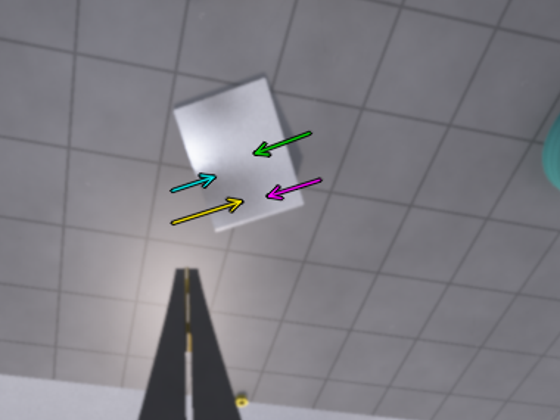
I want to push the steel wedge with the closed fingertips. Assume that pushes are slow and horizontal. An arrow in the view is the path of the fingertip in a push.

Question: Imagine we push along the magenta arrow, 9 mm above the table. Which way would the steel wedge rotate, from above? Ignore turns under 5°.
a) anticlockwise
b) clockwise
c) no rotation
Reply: b
